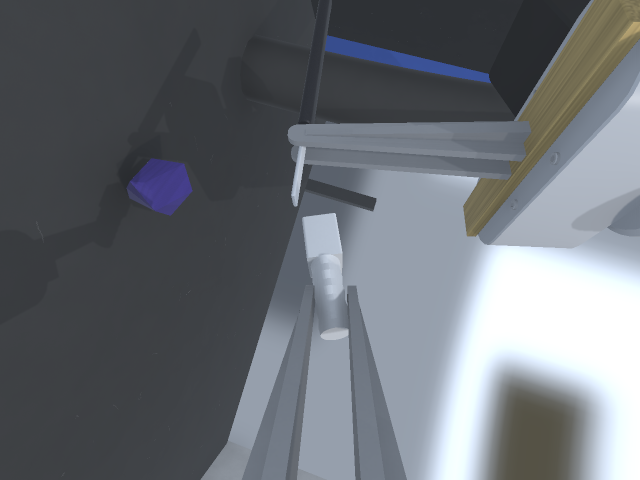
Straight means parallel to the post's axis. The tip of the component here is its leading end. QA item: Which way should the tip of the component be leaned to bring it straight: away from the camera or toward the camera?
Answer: The tip should be leaned 3° toward the camera.
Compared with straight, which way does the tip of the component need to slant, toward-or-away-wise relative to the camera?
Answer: Toward the camera
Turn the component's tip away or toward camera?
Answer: toward
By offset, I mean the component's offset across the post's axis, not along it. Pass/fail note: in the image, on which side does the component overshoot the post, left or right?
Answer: Right
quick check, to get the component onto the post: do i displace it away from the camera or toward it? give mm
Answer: away from the camera, 3.4 mm
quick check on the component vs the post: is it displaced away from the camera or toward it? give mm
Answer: toward the camera, 3.4 mm
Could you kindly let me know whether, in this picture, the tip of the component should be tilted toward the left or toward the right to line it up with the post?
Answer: The tip should be tilted toward the right.
